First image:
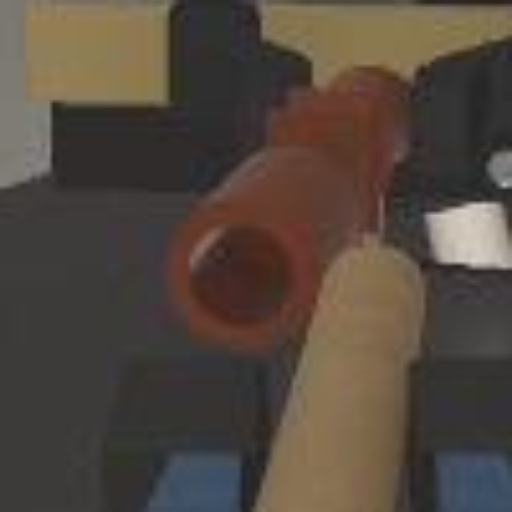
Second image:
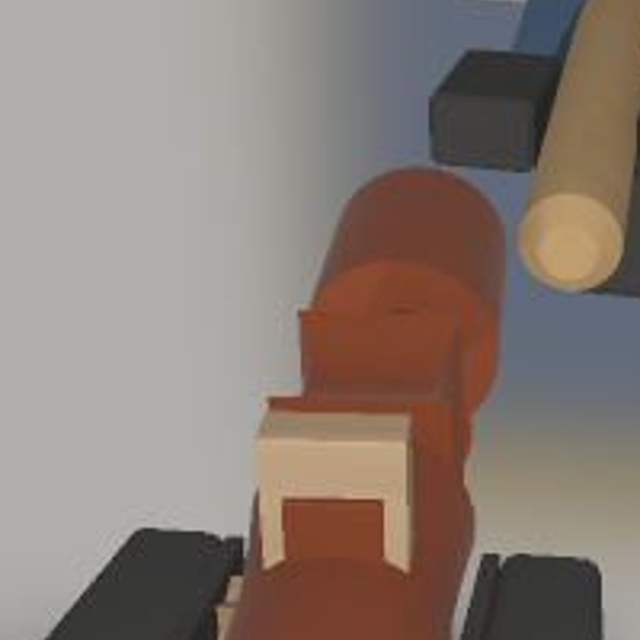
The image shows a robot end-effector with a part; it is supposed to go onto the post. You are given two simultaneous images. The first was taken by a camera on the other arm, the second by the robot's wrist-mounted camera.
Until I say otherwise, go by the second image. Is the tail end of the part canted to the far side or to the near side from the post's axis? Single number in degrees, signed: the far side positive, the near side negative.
-4

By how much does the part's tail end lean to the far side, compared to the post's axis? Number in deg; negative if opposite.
-4

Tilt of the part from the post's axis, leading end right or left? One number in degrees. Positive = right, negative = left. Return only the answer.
-4

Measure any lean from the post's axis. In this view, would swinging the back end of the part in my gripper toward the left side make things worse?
No
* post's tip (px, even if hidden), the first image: (376, 284)
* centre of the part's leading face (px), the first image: (241, 276)
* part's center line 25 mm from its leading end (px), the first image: (300, 202)
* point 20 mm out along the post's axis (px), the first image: (393, 211)
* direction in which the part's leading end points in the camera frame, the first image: [-0.18, 0.22, -0.96]
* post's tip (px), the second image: (568, 252)
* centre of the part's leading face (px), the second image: (421, 248)
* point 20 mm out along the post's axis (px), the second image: (543, 370)
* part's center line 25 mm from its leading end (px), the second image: (392, 386)
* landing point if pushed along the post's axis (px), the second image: (424, 241)
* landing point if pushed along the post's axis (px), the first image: (239, 282)
